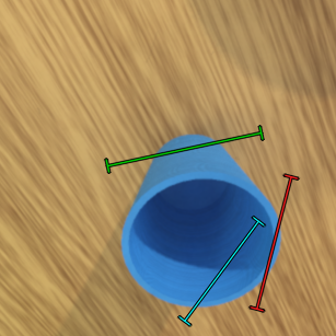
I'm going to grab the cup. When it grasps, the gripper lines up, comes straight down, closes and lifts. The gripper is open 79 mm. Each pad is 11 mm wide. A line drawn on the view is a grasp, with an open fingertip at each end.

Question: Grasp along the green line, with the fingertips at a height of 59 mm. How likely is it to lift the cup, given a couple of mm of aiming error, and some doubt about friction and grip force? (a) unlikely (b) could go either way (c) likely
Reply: a
